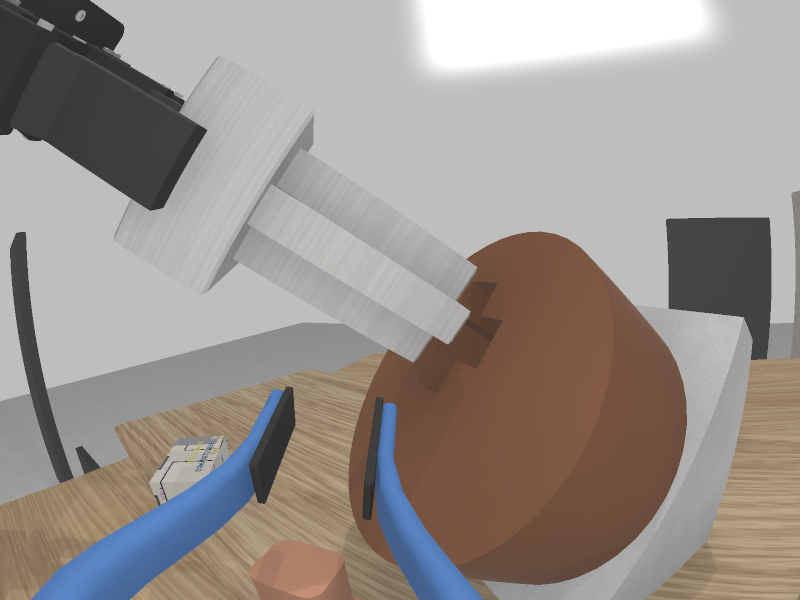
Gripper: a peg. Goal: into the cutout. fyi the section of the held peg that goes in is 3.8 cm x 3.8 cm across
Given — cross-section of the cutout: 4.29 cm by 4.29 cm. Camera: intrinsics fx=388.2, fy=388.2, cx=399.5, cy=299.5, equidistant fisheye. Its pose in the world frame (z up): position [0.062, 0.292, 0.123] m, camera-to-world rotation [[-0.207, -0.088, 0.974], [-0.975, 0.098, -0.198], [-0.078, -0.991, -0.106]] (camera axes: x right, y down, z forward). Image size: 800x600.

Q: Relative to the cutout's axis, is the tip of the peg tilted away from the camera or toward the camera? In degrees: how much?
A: 1° toward
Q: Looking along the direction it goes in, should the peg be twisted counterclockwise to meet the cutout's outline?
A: Yes.
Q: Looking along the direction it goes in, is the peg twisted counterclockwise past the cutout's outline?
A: No.
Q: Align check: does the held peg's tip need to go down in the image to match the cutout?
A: Yes
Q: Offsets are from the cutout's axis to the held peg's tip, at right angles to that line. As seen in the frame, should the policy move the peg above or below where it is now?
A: Below
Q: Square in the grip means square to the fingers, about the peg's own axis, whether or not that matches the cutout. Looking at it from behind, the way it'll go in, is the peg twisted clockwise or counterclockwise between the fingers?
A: counterclockwise
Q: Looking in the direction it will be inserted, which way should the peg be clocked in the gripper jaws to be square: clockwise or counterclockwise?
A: Clockwise
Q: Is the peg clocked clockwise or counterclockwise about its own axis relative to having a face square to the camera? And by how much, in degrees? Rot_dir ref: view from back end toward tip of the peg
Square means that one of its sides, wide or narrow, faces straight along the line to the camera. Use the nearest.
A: 4° clockwise
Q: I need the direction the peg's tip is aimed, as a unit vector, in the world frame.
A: [0.10, -0.80, -0.59]
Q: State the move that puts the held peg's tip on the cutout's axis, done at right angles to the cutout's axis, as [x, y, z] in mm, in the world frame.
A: [-0.8, 2.2, -3.1]
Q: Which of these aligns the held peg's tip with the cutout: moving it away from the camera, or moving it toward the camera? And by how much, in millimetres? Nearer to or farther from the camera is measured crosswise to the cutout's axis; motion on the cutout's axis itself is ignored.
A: 1.0 mm toward
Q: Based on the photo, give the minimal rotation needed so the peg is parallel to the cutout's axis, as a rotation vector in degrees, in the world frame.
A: [1, -1, 1]
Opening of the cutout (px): (456, 334)
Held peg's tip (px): (442, 312)
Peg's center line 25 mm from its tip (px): (382, 274)
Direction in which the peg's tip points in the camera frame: [0.81, 0.50, 0.32]
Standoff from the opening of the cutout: 8.8 mm
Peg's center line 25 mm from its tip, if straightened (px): (383, 273)
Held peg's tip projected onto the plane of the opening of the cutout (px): (460, 324)
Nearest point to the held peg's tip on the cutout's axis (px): (437, 321)
